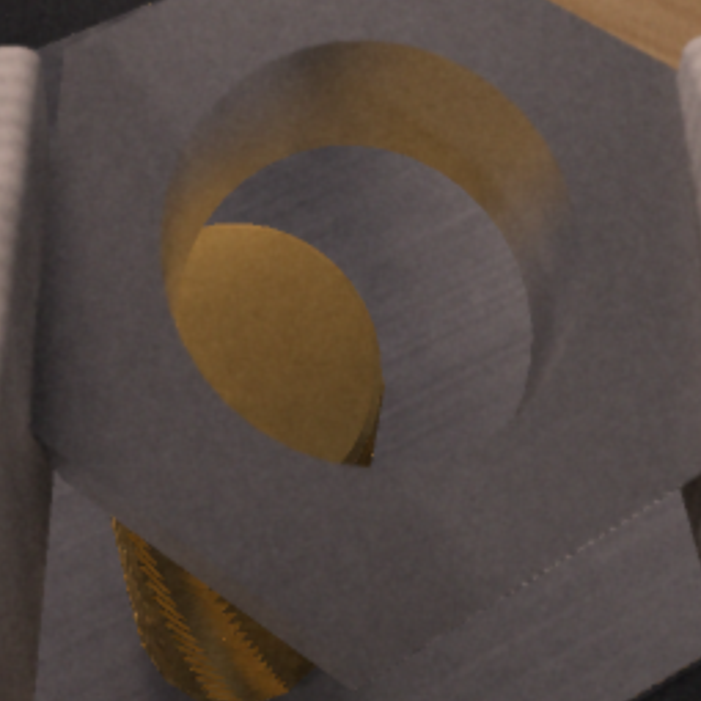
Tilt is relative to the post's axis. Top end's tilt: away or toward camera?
toward
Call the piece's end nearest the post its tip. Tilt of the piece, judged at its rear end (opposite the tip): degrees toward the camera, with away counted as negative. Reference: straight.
7°
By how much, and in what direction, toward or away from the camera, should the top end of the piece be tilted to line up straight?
7° away from the camera
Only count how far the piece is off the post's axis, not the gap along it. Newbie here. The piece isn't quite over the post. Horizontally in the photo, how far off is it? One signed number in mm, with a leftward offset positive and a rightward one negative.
-7 mm
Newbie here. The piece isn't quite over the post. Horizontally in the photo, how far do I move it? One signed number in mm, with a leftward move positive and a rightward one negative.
+7 mm
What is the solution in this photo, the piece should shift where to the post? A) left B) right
A
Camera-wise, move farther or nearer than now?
Farther
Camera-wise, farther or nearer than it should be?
Nearer
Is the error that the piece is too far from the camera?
No
